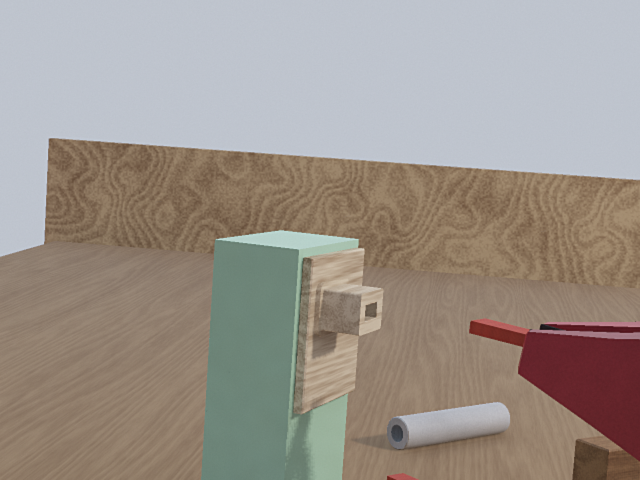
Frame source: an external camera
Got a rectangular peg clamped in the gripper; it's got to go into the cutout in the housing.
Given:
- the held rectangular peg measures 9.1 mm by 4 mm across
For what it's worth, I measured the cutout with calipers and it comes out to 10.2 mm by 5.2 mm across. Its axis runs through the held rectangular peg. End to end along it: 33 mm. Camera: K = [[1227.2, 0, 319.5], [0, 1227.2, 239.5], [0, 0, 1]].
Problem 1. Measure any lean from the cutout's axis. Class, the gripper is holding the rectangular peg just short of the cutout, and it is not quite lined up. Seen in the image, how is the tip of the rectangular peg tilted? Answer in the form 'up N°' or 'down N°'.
up 6°

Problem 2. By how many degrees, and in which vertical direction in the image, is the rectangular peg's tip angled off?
6° up

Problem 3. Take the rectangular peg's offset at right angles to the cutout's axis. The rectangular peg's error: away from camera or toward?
Away from the camera.

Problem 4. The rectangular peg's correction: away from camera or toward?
Toward the camera.

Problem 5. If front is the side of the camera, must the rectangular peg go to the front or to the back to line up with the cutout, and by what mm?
To the front, 2.7 mm.

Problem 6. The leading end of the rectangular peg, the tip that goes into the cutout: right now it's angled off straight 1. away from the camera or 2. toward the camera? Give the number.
1

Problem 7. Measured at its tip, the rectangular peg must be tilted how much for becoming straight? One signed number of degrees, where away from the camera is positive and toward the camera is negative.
-11°
